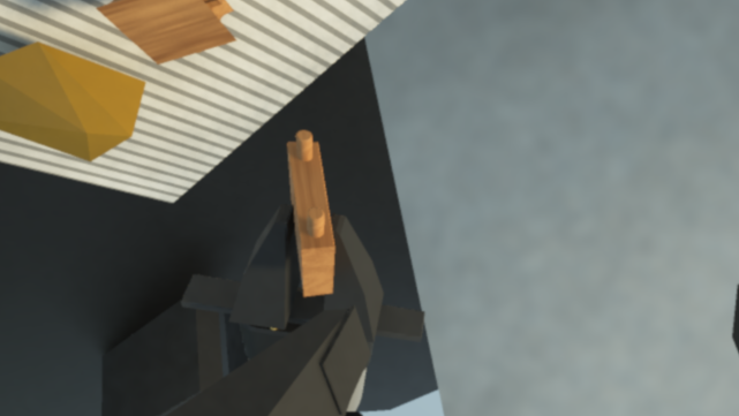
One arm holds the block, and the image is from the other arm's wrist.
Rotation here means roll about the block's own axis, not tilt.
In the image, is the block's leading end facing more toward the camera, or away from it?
toward

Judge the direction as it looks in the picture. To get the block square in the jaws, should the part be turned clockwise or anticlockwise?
clockwise

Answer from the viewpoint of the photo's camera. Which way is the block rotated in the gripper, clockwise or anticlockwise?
anticlockwise

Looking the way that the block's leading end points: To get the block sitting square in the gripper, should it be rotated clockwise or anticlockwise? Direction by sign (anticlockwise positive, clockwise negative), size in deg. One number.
20

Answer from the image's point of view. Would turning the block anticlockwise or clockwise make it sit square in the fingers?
clockwise
